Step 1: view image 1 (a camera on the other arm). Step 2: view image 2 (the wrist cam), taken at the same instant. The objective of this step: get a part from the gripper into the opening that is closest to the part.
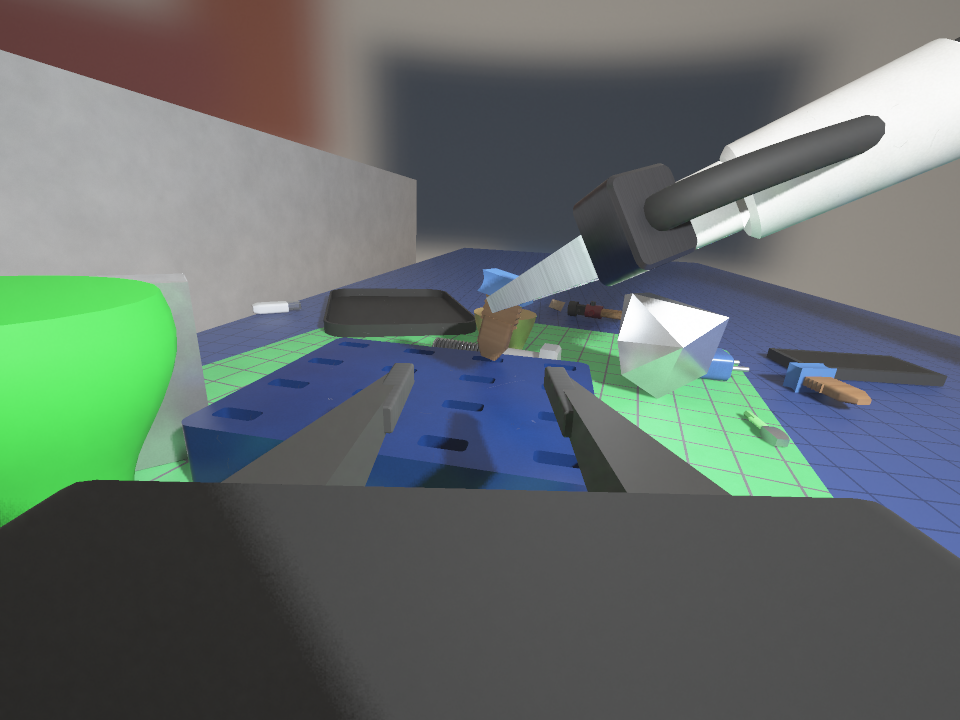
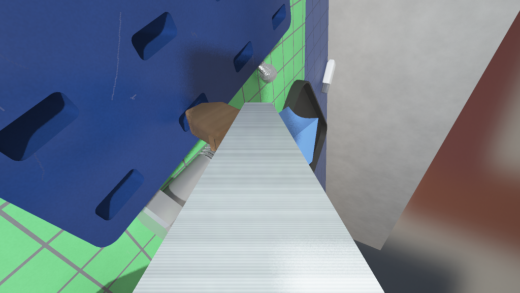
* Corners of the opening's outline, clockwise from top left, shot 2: (203, 90), (210, 105), (185, 133), (176, 119)
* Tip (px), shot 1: (488, 357)
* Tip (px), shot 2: (195, 111)
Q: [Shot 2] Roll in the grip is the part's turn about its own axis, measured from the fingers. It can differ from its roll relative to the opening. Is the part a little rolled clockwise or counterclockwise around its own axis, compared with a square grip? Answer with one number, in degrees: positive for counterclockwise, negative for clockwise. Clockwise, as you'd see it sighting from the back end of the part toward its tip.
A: 1
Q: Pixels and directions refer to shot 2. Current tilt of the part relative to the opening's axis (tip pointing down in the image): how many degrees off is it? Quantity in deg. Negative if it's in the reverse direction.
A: -9
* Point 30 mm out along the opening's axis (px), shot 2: (248, 126)
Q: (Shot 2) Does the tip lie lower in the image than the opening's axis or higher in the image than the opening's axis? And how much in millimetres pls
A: 0 mm
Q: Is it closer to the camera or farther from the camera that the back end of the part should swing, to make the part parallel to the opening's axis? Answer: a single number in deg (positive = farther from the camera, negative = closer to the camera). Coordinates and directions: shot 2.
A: 8
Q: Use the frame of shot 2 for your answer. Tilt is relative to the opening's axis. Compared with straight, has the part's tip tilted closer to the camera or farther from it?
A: Farther from the camera.
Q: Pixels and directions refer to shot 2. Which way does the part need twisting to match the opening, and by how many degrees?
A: Counterclockwise, 14°
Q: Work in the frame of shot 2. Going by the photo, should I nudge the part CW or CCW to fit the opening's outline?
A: Nudge it 14° CCW.
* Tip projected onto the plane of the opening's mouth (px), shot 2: (192, 110)
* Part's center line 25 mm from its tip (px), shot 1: (498, 321)
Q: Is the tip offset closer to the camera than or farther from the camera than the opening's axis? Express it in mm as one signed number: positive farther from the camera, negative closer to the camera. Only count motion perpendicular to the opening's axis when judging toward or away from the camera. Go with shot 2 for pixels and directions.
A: -2
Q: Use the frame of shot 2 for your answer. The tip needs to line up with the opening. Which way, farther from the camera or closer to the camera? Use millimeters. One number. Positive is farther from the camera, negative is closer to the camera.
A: 2
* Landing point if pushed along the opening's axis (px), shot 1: (488, 360)
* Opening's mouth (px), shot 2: (194, 111)
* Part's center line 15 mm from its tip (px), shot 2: (216, 122)
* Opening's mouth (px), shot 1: (487, 359)
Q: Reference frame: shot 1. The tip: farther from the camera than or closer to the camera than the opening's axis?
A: Closer
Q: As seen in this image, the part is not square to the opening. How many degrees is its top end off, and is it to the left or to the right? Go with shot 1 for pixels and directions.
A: 11 degrees, to the right
